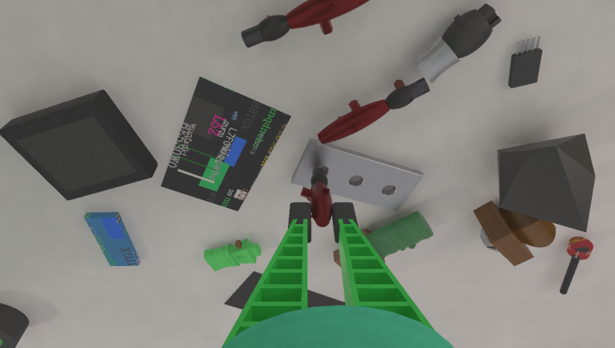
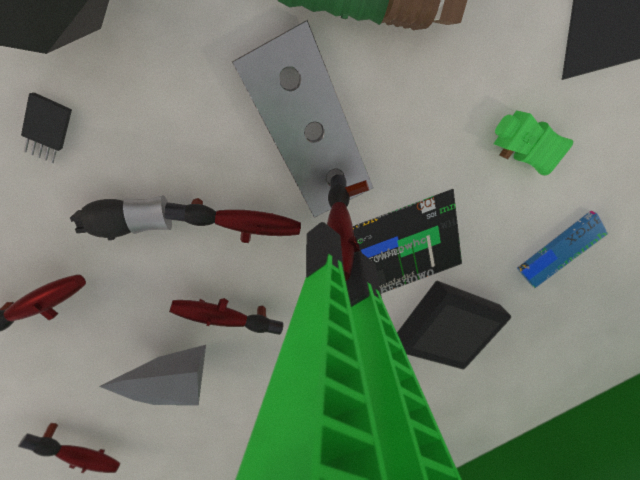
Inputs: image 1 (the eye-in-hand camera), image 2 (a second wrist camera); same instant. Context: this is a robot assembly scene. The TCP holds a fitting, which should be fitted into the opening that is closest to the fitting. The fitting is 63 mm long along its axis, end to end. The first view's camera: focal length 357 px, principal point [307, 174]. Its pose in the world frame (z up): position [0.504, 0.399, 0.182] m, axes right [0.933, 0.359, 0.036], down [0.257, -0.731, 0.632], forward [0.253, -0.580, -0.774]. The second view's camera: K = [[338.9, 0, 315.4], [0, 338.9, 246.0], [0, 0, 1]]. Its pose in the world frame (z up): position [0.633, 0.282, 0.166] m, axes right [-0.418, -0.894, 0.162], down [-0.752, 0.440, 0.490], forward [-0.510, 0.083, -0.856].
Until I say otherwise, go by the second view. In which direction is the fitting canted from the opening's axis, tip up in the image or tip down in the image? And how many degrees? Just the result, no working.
up, 14 degrees

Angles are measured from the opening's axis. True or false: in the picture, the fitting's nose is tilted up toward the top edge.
True

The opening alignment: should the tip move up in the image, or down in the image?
up
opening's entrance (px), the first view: [321, 171]
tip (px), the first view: [318, 172]
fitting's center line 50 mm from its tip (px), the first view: [321, 208]
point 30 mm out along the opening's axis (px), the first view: [324, 204]
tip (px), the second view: [338, 180]
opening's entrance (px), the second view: [335, 178]
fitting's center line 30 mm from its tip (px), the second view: [339, 219]
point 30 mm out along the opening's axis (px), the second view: [350, 200]
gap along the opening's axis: 1.3 mm
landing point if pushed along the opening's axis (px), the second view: [337, 180]
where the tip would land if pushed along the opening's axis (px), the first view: [318, 171]

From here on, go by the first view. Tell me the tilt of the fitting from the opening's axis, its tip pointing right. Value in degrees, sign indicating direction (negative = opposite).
0

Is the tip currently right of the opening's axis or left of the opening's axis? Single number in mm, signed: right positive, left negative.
-1.8
